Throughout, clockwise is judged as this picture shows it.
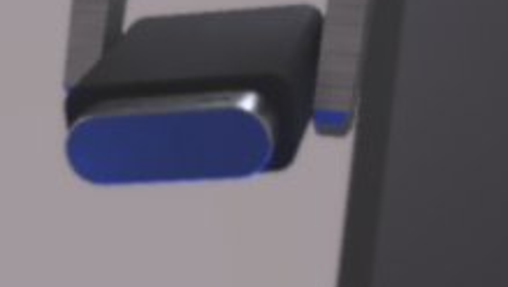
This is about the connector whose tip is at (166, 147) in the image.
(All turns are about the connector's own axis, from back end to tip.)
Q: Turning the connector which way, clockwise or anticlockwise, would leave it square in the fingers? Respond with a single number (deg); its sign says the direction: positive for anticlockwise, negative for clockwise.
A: -9.2
